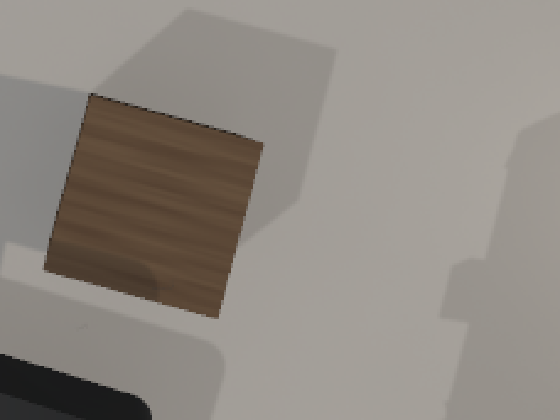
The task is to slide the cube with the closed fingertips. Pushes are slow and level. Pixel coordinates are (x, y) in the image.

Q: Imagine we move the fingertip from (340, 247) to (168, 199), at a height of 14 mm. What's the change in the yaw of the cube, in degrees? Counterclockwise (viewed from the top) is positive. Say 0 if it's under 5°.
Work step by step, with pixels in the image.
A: In the image, it goes mostly left.
The center of mass is at (147, 195).
The push's line passes through the center of mass.
Pushing left, through the center of mass, slides it with almost no turn.
Answer: 0
